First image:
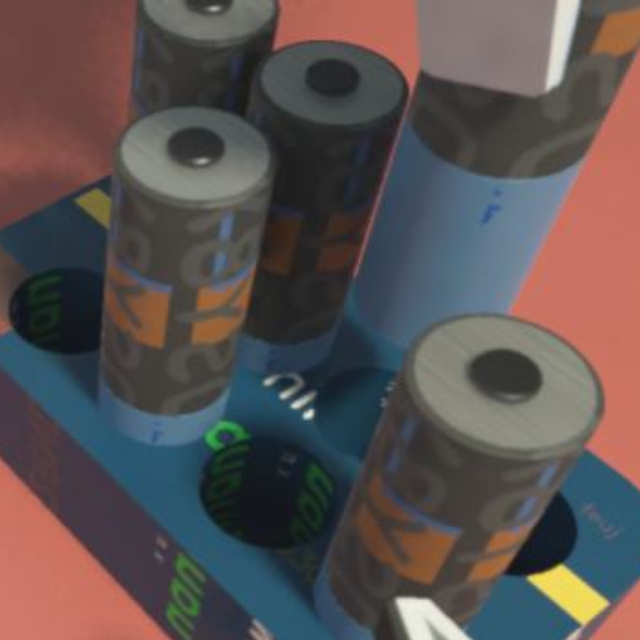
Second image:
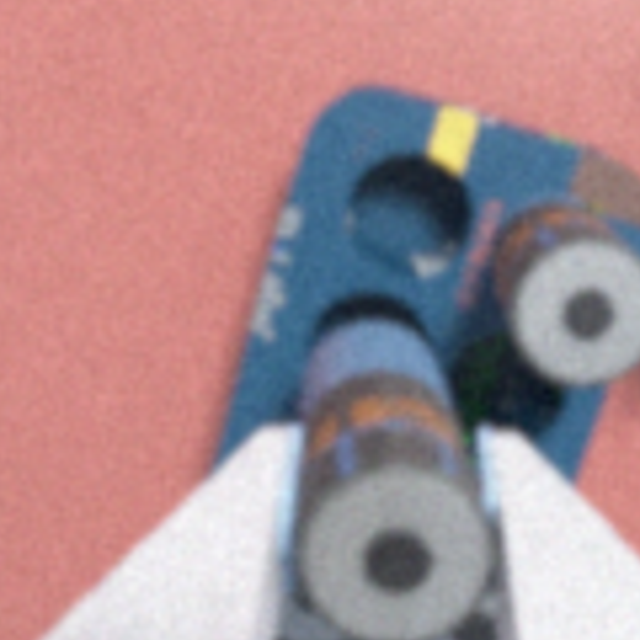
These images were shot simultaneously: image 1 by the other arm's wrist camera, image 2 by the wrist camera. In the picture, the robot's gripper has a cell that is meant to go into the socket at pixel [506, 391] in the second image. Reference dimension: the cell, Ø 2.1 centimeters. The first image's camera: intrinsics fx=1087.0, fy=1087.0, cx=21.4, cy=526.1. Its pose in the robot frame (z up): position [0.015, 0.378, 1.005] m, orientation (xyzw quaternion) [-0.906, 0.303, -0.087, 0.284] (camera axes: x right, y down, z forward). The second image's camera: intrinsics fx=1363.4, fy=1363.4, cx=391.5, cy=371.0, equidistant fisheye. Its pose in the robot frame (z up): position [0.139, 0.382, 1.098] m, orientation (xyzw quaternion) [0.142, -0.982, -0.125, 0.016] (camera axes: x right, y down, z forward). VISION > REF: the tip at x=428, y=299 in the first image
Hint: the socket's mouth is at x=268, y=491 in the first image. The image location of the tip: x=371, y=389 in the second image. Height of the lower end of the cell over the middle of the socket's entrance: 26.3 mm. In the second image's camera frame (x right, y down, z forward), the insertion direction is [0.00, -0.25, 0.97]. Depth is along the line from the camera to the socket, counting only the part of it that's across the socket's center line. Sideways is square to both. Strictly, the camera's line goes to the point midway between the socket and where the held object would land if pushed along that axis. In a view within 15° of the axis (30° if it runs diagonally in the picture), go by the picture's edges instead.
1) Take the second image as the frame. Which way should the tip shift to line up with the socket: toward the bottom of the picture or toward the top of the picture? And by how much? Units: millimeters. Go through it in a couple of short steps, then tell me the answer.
Tip at x=371, y=389, socket at x=506, y=391
Gap along the axis ≈ 26.3 mm
Pushed straight in, it lands at x=374, y=348
Its miss has a component of 42.2 px toward the top of the picture
Scale that way ≈ 5.63 px/mm
Offset = 42.2 / 5.63 = 7.5 mm
Final answer: 7.5 mm down
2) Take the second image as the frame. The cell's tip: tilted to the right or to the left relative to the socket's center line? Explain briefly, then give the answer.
Tip at x=371, y=389
50 mm back along its center line: x=387, y=496
If it were straight, that would be at x=364, y=500
The difference has a component of 23.6 px to the right
At about 8.51 px/mm, that's 23.6 / 8.51 = 2.8 mm
Its back end leans asin(2.8 / 50) = 3° that way, so its tip points to the left
Final answer: Left
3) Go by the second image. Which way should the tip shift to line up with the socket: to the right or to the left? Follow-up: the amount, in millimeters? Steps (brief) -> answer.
Tip at x=371, y=389, socket at x=506, y=391
Gap along the axis ≈ 26.3 mm
Pushed straight in, it lands at x=374, y=348
Its miss has a component of 132.5 px to the left
Scale that way ≈ 5.81 px/mm
Offset = 132.5 / 5.81 = 22.8 mm
Final answer: 22.8 mm right
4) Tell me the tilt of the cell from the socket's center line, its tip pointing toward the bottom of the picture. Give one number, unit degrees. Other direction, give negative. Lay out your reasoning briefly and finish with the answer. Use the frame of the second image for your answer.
Tip at x=371, y=389
50 mm back along its center line: x=387, y=496
If it were straight, that would be at x=364, y=500
The difference has a component of 4.5 px toward the top of the picture
At about 8.0 px/mm, that's 4.5 / 8.0 = 0.6 mm
Its back end leans asin(0.6 / 50) = 1° that way, so its tip points toward the bottom of the picture
Final answer: 1
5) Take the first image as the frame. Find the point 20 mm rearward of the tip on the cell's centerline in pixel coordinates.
x=473, y=186
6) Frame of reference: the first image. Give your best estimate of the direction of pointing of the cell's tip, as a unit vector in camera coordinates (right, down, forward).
[0.04, 0.52, 0.85]
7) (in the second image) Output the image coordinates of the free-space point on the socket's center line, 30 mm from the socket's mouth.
x=521, y=443
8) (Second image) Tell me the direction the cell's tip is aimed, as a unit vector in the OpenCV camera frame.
[-0.05, -0.24, 0.97]
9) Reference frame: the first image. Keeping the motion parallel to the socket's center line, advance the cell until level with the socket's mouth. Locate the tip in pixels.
x=380, y=421
